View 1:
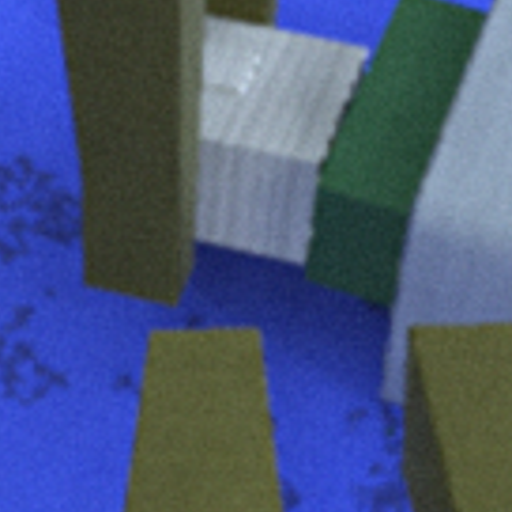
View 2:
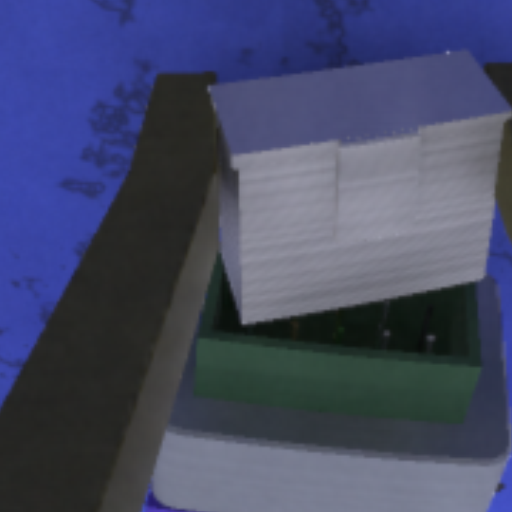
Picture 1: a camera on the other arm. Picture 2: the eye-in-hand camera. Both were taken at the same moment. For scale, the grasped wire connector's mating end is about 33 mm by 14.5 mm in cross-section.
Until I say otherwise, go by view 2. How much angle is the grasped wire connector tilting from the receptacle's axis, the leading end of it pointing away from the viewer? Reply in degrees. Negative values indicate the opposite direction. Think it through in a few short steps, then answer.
If it were straight, the grasped wire connector would be seen about 46° from end-on
It's seen about 48° from end-on
Its rear end leans 48 - 46 = 2° away from the viewer, so its leading end points toward the viewer
=> -2

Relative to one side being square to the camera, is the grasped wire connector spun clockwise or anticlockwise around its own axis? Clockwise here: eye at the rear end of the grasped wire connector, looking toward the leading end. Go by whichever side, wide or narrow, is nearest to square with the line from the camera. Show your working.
Across its leading end, its midline runs from [231, 288] to [464, 246]
Square to the camera, that would run from [229, 262] to [472, 272]
So it's rolled about 19° anticlockwise
=> anticlockwise

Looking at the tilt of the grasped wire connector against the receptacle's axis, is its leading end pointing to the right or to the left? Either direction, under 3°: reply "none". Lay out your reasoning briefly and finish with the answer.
Leading end at [350, 268]
20 mm back along its center line: [356, 151]
If it were straight, that would be at [371, 154]
The difference has a component of 14.7 px to the left
At about 7.98 px/mm, that's 14.7 / 7.98 = 1.8 mm
Its rear end leans asin(1.8 / 20) = 5° that way, so its leading end points to the right
=> right

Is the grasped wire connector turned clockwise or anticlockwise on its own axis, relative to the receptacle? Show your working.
Across its leading end, its midline runs from [231, 288] to [464, 246]
Matched to the receptacle, that would run from [229, 262] to [472, 272]
So it's rolled about 18° anticlockwise
=> anticlockwise

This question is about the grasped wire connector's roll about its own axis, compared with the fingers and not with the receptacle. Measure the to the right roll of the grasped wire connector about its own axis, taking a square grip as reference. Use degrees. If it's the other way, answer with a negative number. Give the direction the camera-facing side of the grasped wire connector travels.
11

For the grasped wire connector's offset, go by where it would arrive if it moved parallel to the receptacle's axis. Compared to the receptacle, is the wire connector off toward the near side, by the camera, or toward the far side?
Toward the far side, 5.5 mm.
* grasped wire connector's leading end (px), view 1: [339, 151]
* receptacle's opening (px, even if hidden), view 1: [354, 130]
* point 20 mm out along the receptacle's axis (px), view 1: [208, 85]
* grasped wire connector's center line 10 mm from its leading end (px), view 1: [264, 135]
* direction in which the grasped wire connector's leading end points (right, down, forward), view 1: [0.96, 0.20, -0.22]
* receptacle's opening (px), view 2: [343, 305]
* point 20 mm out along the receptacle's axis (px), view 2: [364, 193]
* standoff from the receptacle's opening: 1.8 mm
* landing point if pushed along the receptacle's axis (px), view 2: [349, 277]
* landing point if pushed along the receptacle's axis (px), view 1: [352, 155]
